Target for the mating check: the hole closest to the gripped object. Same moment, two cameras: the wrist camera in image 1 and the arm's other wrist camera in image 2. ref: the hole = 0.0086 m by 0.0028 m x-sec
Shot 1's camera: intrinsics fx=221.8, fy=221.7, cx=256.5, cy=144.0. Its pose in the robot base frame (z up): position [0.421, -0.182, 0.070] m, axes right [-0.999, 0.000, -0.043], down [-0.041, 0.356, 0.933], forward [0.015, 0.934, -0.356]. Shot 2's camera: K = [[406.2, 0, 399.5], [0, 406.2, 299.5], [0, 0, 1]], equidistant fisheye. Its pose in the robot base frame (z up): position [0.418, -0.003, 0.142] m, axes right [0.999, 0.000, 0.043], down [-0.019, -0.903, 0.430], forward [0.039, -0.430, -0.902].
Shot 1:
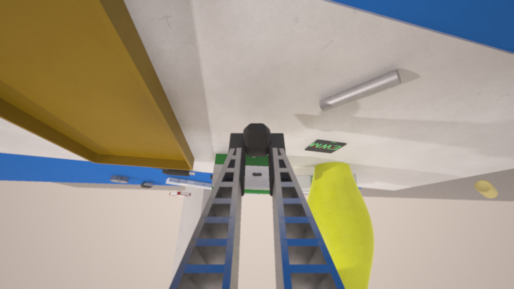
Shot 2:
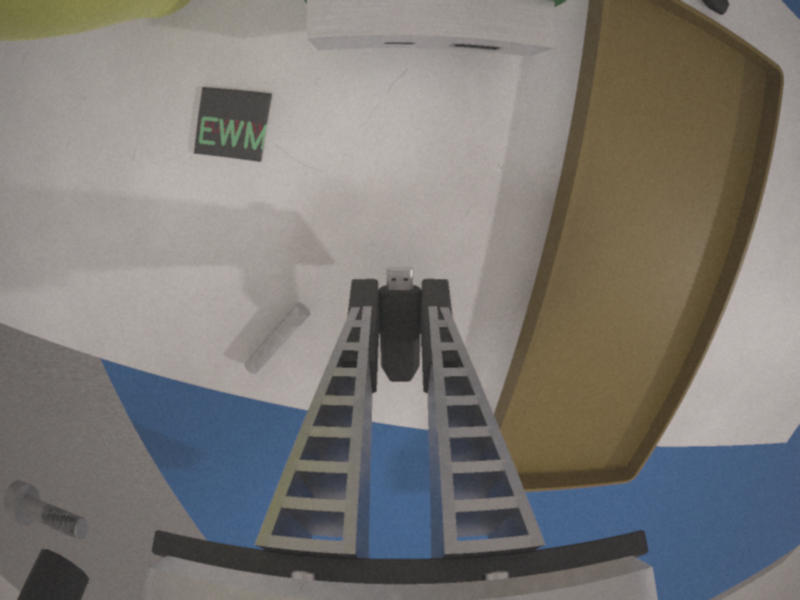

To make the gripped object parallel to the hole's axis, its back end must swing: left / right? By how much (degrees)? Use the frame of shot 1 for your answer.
Right, 0.3°
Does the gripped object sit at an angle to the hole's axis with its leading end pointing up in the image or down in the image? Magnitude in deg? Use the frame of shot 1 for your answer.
0.0°
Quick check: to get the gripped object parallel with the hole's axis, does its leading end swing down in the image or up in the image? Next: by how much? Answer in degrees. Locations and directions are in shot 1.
0.0°
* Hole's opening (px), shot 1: (257, 174)
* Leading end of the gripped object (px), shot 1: (257, 155)
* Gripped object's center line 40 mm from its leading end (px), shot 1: (256, 128)
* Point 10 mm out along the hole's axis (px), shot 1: (257, 171)
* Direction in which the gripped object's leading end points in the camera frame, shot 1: [0.01, 0.36, 0.93]
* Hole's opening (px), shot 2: (399, 43)
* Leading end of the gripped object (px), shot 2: (399, 267)
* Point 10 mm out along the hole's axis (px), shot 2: (399, 76)
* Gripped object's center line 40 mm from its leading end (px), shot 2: (400, 375)
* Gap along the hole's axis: 66.9 mm
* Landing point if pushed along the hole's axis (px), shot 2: (399, 41)
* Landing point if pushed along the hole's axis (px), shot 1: (257, 177)
